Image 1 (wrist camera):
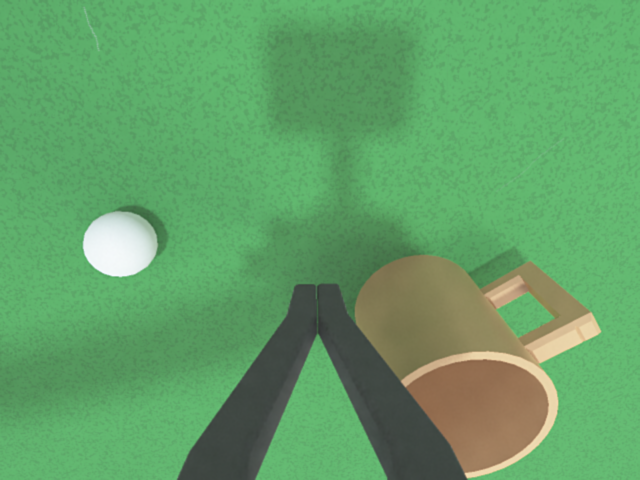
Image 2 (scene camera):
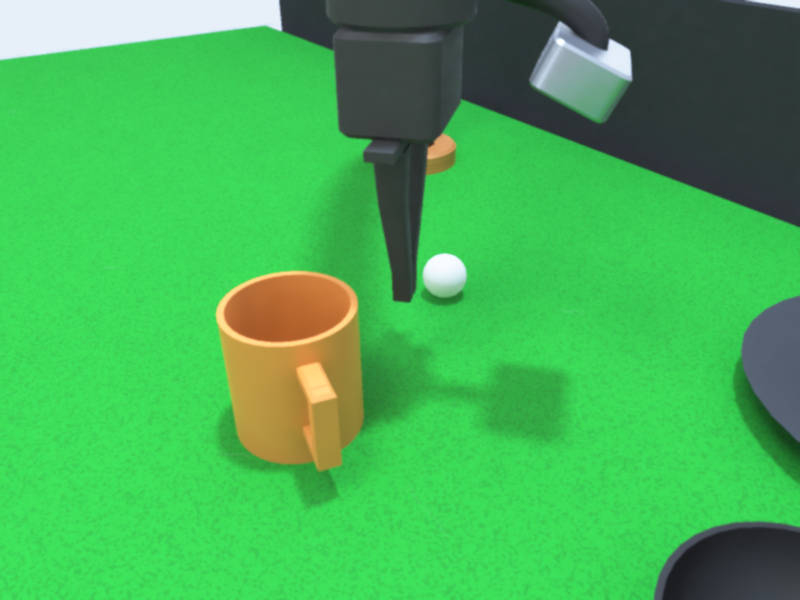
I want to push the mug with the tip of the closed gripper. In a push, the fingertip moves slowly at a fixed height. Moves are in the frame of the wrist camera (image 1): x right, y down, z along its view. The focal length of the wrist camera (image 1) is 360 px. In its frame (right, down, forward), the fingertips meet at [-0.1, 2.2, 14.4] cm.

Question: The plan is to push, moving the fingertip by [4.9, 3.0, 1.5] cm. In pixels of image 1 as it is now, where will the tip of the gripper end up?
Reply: [428, 358]

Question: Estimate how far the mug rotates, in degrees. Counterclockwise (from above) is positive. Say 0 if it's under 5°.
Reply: 0

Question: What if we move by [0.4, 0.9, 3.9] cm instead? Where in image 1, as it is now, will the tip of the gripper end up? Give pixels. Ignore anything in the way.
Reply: [325, 301]

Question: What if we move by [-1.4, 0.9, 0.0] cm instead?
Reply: [280, 318]

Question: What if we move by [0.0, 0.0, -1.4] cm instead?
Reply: [316, 301]

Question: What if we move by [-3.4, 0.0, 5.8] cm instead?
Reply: [257, 279]
